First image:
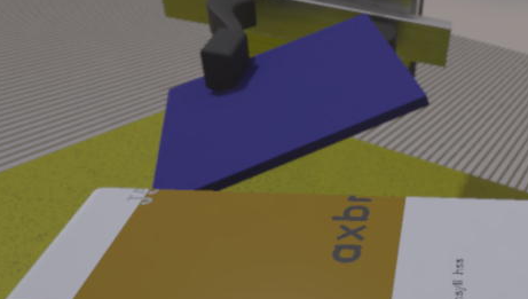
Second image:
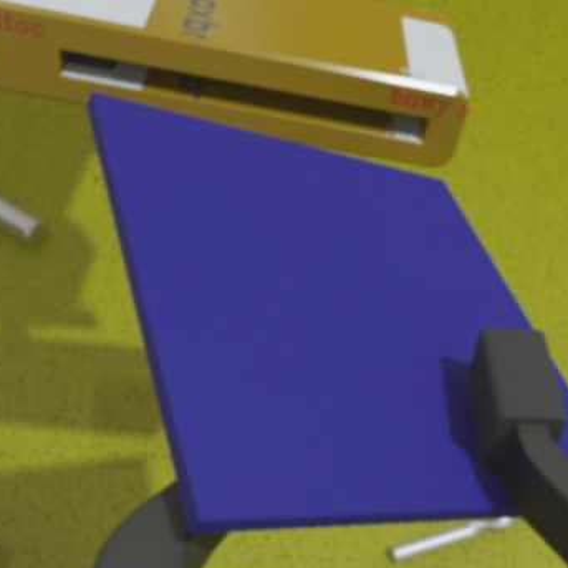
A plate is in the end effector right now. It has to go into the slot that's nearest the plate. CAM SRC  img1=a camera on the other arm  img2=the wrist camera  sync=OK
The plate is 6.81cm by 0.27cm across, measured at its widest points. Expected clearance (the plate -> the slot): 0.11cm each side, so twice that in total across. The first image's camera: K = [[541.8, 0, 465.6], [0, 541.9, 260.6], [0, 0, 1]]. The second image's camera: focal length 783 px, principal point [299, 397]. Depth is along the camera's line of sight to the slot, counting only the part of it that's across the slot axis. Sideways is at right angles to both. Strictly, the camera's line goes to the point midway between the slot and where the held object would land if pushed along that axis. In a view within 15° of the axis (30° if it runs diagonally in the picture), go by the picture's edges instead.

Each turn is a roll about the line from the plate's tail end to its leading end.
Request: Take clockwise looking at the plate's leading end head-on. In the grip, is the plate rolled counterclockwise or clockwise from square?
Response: counterclockwise
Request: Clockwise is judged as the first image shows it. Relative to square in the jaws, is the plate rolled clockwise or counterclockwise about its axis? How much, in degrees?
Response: counterclockwise, 26°
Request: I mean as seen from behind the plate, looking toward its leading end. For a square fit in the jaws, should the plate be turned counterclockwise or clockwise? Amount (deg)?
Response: counterclockwise, 26°
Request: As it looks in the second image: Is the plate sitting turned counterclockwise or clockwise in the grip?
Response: clockwise
